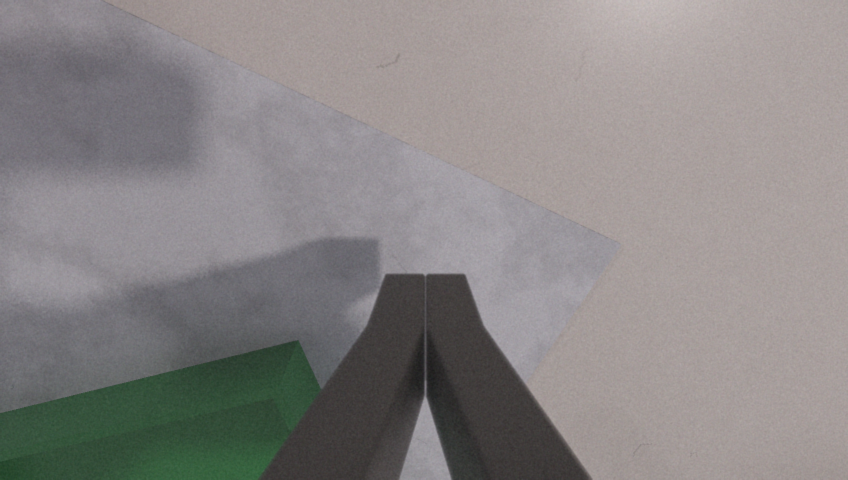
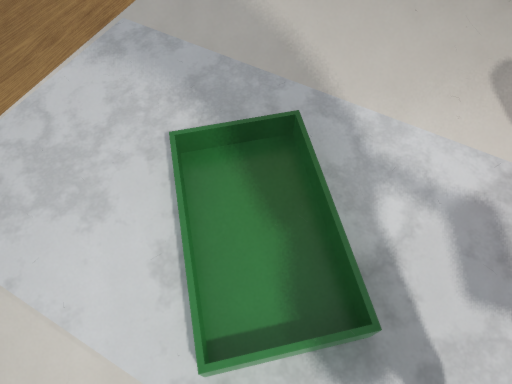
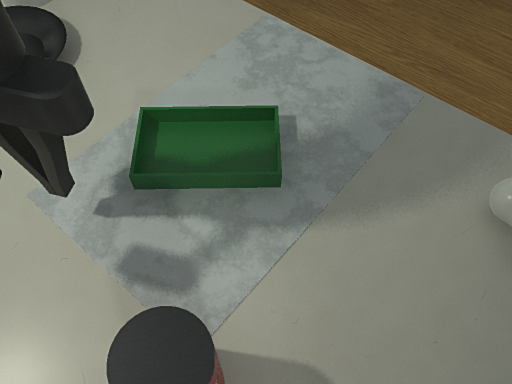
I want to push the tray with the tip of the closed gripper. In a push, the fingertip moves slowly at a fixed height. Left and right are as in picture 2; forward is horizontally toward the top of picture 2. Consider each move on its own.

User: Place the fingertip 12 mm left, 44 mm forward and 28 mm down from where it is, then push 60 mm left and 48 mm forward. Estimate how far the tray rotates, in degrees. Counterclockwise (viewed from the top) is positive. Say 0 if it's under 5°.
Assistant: -16

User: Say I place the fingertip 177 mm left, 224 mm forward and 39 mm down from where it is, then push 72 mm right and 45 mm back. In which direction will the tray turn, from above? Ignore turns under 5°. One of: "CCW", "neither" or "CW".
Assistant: CW

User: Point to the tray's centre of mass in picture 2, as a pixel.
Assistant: [258, 227]

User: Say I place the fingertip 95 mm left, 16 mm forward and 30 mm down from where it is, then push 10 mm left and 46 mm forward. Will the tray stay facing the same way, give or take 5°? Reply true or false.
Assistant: true

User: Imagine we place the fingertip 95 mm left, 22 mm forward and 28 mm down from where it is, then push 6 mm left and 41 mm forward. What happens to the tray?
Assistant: It slides along with almost no turn.

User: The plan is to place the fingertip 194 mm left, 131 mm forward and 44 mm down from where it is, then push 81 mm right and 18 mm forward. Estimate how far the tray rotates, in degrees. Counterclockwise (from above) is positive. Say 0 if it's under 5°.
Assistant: -28

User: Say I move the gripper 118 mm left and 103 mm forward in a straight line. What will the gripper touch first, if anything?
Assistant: Nothing

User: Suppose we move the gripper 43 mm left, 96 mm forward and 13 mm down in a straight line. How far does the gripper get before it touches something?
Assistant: All the way

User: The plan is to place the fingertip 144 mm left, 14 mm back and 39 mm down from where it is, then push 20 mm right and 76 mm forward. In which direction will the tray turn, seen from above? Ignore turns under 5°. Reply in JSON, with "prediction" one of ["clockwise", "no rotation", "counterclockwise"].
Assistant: {"prediction": "no rotation"}
